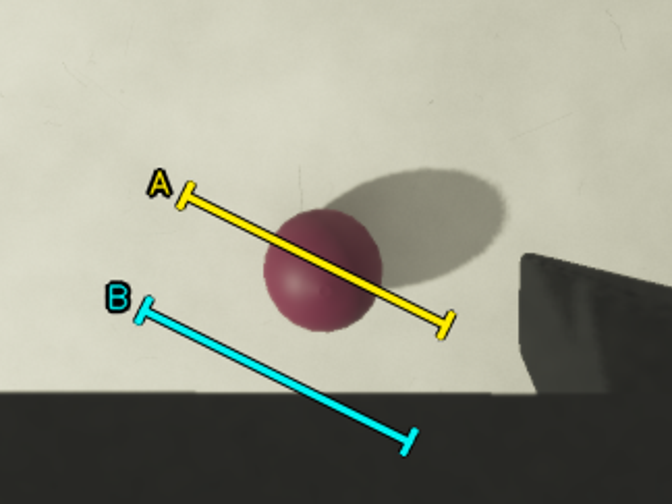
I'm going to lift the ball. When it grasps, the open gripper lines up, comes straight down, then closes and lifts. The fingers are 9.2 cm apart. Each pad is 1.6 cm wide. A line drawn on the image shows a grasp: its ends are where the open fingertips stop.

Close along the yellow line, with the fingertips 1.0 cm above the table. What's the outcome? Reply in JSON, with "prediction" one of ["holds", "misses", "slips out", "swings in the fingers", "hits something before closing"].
{"prediction": "holds"}
